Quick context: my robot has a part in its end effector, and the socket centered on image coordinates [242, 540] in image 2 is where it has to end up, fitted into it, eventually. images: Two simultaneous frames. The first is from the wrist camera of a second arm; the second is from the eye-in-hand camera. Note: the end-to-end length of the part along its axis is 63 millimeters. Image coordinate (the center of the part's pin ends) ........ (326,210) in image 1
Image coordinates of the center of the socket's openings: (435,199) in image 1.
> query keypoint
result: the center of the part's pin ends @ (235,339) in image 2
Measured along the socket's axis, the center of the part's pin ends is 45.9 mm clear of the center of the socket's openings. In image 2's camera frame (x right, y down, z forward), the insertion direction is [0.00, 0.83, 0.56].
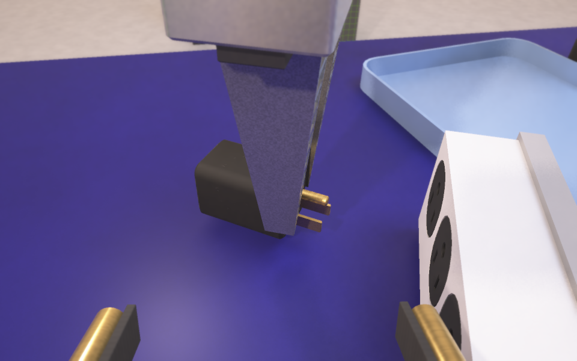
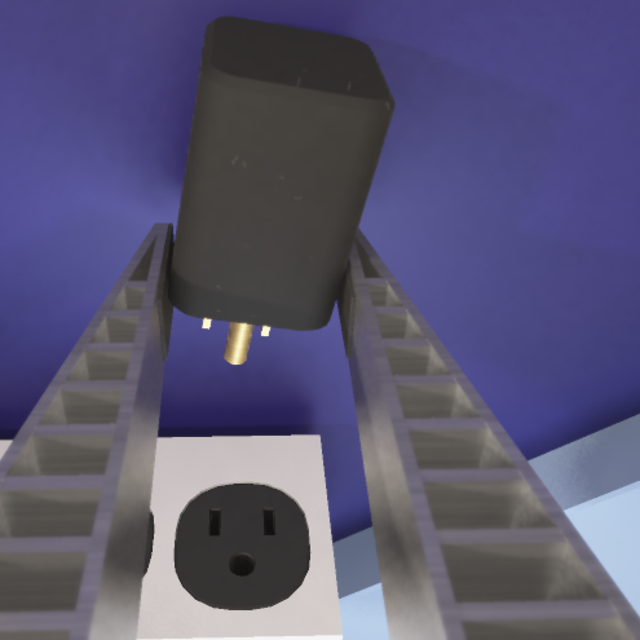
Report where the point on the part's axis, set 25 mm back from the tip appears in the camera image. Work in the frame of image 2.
(256,242)

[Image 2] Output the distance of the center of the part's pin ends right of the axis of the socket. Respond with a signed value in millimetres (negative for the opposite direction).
-1

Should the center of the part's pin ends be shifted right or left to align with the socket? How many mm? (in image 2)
1 mm right

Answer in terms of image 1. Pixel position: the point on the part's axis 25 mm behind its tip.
(278,196)

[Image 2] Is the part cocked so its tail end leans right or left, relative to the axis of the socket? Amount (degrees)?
11° right

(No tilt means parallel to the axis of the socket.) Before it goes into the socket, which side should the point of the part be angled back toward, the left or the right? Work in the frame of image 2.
It should be angled back toward the right.

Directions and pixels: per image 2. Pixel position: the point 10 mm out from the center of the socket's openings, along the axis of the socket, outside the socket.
(241,513)

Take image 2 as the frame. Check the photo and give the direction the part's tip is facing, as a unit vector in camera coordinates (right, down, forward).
[-0.18, 0.81, 0.55]

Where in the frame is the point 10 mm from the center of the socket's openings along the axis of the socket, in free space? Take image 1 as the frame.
(411,195)

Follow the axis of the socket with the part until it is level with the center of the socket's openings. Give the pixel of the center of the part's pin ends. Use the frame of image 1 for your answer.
(426,227)

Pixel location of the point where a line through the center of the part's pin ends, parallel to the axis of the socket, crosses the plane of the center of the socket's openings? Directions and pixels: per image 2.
(238,481)

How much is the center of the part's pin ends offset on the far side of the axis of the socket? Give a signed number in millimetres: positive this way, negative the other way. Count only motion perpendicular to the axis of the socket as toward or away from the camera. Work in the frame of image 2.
17

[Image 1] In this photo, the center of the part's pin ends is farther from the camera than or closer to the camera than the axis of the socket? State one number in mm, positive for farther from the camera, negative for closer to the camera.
10
